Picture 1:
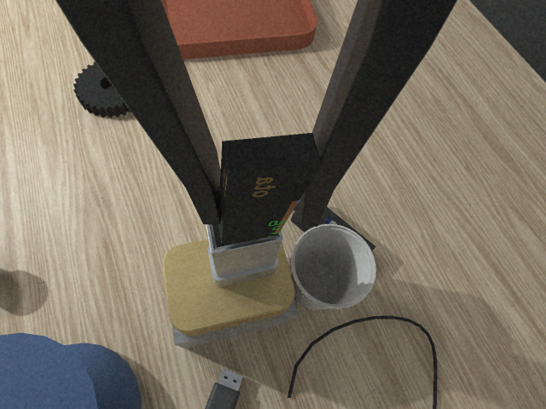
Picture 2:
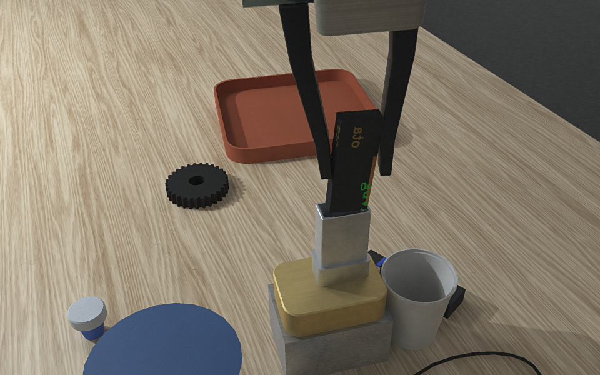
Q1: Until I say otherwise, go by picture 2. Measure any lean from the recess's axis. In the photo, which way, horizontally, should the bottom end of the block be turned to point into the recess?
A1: Right
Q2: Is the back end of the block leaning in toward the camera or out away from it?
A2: toward
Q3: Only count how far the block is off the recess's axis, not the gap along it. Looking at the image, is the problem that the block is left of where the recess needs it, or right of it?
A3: It's right of it.
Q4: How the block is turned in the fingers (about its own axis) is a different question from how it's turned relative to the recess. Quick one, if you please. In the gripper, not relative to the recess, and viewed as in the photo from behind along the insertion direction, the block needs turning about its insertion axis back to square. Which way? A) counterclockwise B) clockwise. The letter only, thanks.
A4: B
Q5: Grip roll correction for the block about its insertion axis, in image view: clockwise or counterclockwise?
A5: clockwise
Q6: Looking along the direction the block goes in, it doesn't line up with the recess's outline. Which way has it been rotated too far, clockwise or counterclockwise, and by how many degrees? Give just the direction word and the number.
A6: clockwise 2
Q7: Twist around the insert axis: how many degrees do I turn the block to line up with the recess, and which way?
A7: 2°, counterclockwise
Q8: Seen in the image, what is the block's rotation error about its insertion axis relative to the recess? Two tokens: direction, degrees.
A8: clockwise 2
